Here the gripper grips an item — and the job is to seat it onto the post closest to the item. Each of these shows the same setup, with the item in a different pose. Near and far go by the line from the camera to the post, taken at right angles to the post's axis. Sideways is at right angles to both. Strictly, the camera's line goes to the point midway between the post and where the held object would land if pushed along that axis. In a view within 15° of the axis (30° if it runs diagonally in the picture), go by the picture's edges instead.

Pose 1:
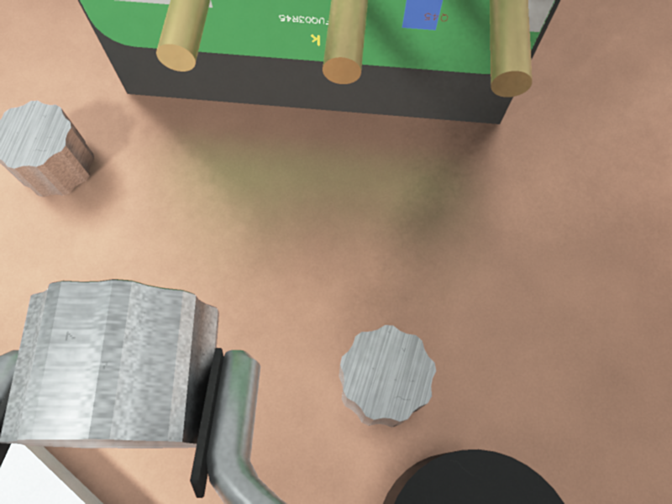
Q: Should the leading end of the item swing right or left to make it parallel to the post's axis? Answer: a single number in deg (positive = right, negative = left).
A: 5

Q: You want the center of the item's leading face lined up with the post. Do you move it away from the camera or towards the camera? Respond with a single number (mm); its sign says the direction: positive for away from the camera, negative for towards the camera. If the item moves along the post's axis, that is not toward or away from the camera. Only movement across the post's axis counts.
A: -1.9

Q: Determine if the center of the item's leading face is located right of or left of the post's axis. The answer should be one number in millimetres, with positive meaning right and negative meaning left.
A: 2.6
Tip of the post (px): [176, 58]
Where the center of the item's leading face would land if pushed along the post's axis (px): [187, 68]
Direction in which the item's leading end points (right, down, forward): [0.00, -0.93, 0.37]

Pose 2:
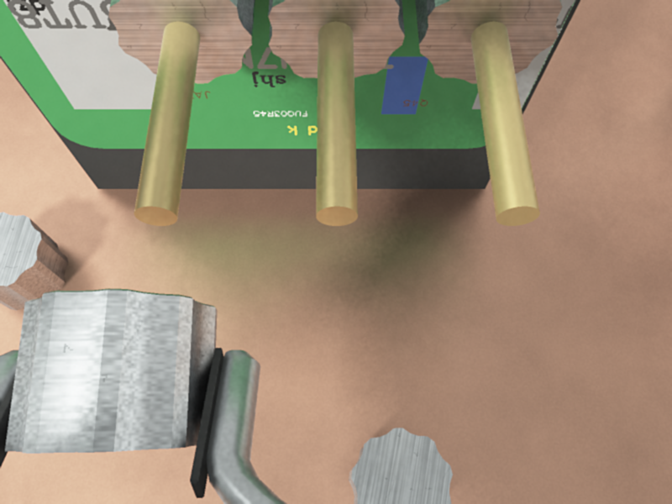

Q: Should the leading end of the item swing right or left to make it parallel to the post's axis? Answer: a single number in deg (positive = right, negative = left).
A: 4

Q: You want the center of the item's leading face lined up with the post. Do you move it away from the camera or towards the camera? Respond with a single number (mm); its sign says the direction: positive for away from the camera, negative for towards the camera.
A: 0.3

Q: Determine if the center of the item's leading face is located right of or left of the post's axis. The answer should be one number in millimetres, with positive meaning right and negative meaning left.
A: -2.5
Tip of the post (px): [155, 216]
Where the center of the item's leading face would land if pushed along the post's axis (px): [141, 213]
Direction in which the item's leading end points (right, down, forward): [-0.02, -0.96, 0.28]
